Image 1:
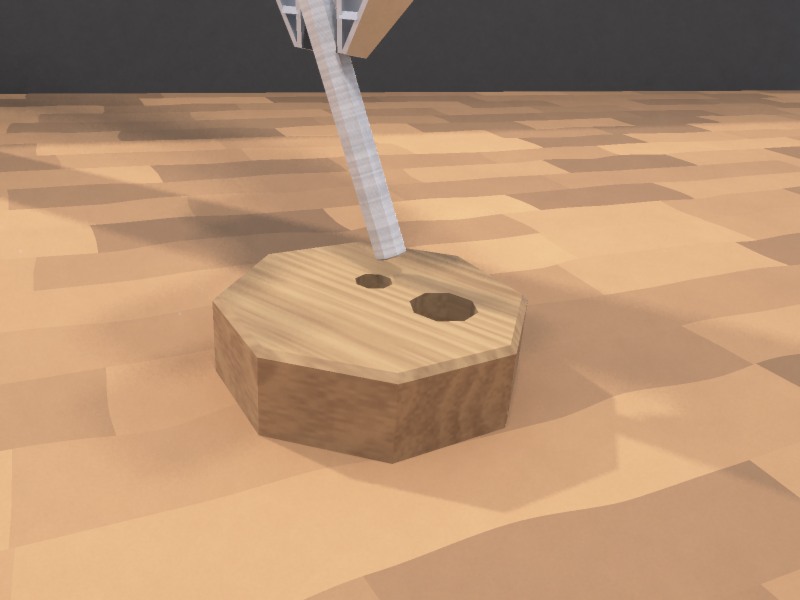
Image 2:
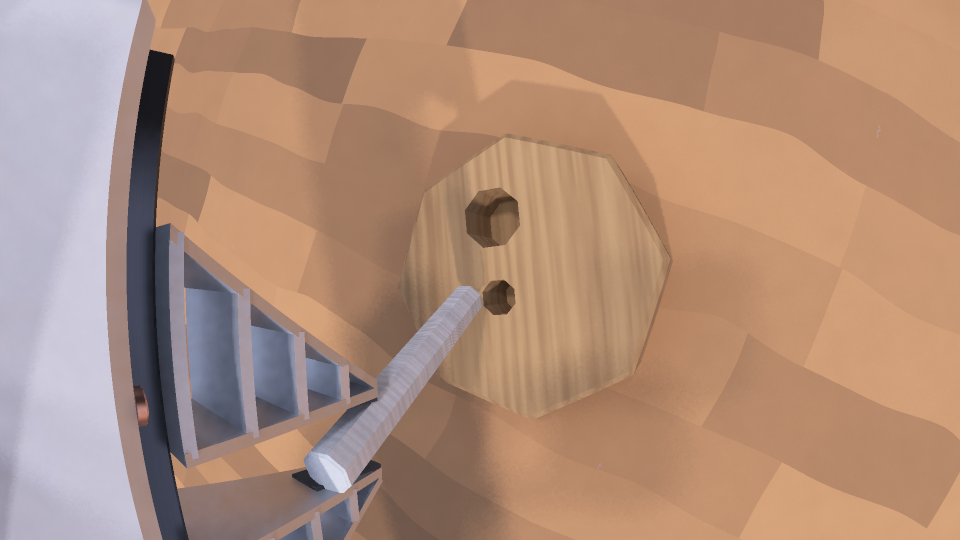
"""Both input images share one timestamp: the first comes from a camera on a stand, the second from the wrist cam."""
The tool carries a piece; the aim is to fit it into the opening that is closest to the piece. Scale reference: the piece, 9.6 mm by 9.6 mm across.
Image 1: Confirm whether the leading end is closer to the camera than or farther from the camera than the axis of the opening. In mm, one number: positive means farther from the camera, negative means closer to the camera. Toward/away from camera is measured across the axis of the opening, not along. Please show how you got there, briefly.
Image 1: leading end at [391, 255], opening at [373, 281]
Image 2: leading end at [467, 299], opening at [498, 297]
Let g be the gap along the axis, d the offset away from image 1's camera, and s the offset to the right in image 1
s ≈ 5.0 mm
In image 1 it looks 8.3 mm out along the axis: 0.92 g + 0.4 d = 8.3
In image 2 it looks -0.3 mm across the axis (down is positive): 0.59 d - 0.81 s = -0.3
Solving: g = 6.3 mm, d = 6.4 mm
Answer: 6.4

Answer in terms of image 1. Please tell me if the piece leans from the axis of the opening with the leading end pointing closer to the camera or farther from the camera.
closer

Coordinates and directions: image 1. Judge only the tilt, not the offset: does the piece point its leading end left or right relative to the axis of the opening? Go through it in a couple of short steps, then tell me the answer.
Leading end at [391, 255]
50 mm back along its center line: [344, 97]
If it were straight, that would be at [402, 92]
The difference has a component of 58.1 px left
At about 3.44 px/mm, that's 58.1 / 3.44 = 16.9 mm
Its tail end leans asin(16.9 / 50) = 20° that way, so its leading end points right
Answer: right

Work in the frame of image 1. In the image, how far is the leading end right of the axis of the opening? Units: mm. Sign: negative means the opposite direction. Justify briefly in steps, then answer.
Leading end at [391, 255], opening at [373, 281]
Gap along the axis ≈ 6.3 mm
Pushed straight in, it lands at [390, 274]
Its miss has a component of 16.0 px right
Scale that way ≈ 3.19 px/mm
Offset = 16.0 / 3.19 = 5.0 mm
Answer: 5.0
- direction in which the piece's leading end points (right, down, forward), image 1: [0.28, 0.93, 0.24]
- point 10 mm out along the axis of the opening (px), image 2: [485, 298]
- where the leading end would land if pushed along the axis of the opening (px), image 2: [476, 298]
